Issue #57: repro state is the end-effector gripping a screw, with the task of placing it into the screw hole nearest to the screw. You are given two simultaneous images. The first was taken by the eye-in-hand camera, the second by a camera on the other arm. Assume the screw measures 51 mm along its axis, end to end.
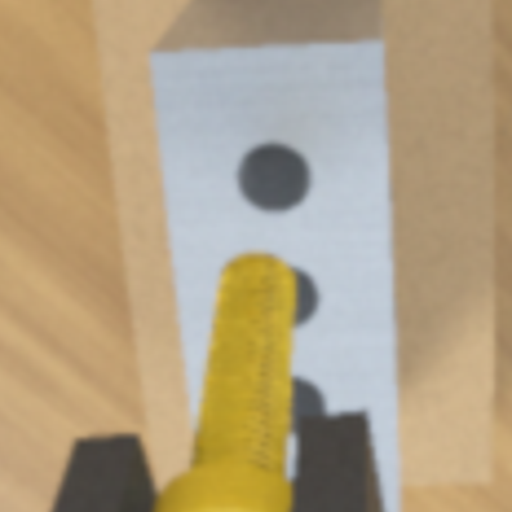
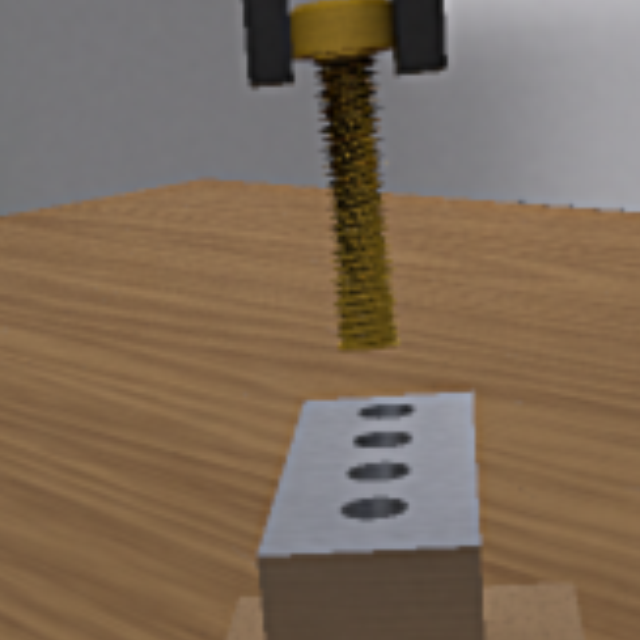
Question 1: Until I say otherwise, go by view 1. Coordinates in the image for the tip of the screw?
(257, 282)
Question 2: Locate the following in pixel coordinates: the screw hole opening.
(274, 178)
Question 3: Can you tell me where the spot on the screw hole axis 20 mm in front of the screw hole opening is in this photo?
(261, 231)
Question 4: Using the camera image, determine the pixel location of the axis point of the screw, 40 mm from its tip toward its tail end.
(235, 498)
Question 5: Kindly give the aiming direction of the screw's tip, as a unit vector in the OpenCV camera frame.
[0.00, -0.50, 0.87]
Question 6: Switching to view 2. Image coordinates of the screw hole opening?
(374, 508)
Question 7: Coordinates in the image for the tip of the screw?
(369, 347)
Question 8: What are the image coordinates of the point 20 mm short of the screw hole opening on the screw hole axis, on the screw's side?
(365, 382)
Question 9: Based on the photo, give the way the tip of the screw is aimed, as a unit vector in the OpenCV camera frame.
[0.10, 0.97, 0.22]
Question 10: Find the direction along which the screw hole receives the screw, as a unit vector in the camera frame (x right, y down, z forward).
[0.09, 0.93, 0.34]
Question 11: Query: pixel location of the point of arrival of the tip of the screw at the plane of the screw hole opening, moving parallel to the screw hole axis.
(379, 497)
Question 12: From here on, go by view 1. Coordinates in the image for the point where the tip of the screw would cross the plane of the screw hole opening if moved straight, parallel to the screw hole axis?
(272, 212)
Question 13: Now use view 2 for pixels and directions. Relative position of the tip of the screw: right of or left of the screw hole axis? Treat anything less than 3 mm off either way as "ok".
ok
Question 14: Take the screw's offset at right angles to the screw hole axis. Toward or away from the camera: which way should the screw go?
Toward the camera
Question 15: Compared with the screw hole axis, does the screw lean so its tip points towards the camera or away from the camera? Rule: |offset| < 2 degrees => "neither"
towards
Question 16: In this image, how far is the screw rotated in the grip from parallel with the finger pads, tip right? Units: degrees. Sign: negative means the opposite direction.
1.2
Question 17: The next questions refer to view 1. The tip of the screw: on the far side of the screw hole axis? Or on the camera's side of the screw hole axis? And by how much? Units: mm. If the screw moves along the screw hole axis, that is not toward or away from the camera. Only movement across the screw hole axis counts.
far side, 5.2 mm
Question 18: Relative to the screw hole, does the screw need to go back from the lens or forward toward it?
Forward toward the lens, 5.2 mm.
